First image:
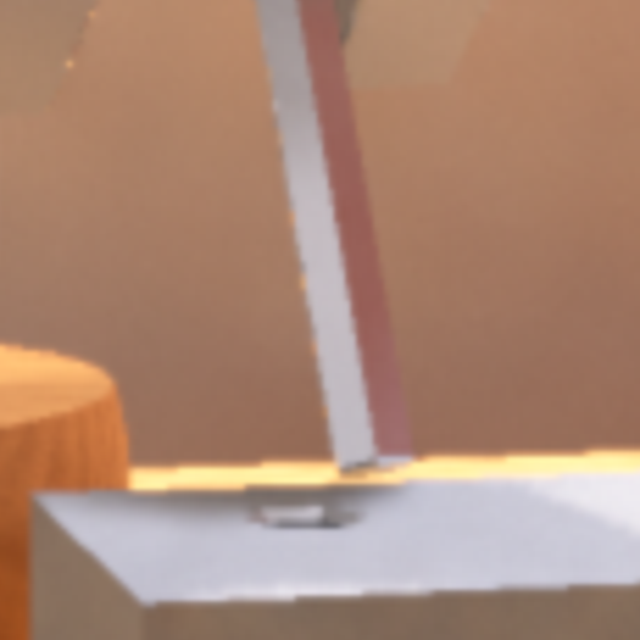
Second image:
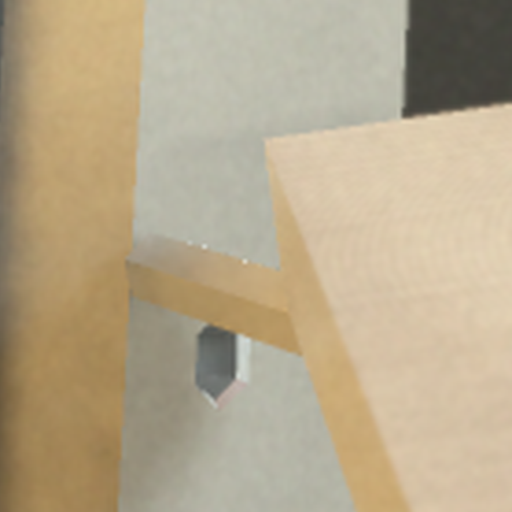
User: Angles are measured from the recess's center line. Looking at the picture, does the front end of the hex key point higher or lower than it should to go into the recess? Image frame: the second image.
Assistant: higher
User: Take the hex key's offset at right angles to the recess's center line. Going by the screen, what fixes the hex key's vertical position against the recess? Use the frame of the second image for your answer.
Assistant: Bring it lower
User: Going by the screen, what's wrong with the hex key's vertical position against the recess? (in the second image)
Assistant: It's high
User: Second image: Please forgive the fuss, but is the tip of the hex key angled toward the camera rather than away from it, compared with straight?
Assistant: No
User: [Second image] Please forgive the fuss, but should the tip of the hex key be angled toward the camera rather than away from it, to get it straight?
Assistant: Yes
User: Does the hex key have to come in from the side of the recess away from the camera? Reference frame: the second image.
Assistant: No
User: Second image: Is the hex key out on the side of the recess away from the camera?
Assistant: No
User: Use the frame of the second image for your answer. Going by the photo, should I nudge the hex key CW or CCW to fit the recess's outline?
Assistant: Nudge it 19° CW.
